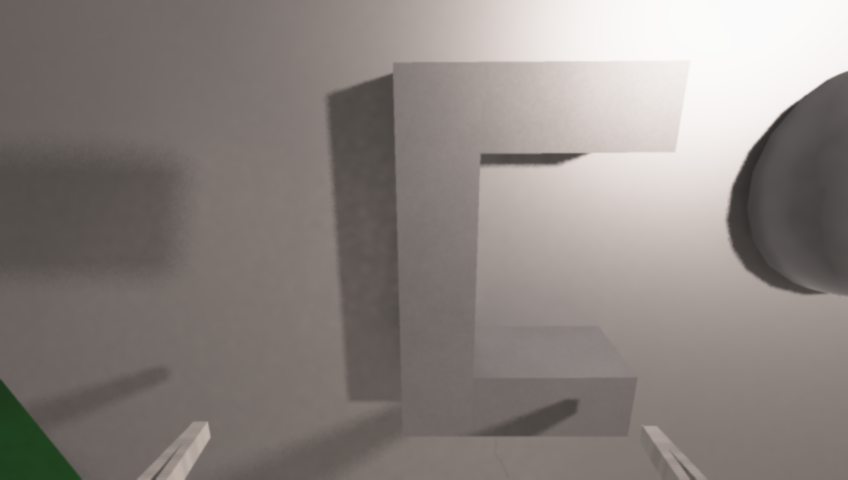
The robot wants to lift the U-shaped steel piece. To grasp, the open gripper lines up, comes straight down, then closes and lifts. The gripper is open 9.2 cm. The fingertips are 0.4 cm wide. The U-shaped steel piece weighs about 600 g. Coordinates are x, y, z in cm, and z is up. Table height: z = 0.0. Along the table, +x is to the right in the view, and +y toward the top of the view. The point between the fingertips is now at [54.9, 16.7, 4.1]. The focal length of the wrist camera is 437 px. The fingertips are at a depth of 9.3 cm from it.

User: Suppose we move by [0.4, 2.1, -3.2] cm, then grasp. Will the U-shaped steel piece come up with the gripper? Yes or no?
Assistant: Yes
